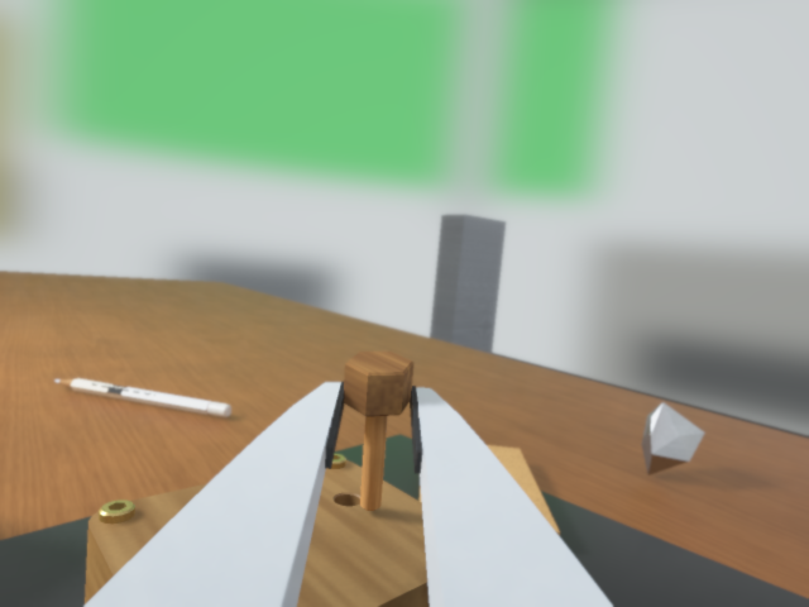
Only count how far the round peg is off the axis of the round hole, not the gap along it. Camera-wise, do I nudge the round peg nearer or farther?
farther

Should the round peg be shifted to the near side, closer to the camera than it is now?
No

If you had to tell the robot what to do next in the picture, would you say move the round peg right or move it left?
I'd say move it left.

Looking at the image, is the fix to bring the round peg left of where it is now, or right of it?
The fix is to bring it left.

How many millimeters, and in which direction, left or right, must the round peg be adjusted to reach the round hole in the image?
6 mm, left

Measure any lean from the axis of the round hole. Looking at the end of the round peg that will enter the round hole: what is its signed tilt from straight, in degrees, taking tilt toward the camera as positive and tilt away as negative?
-10°

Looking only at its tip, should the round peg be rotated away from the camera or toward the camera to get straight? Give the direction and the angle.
Toward the camera, 10°

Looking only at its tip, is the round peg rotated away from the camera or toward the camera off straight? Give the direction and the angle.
Away from the camera, 10°
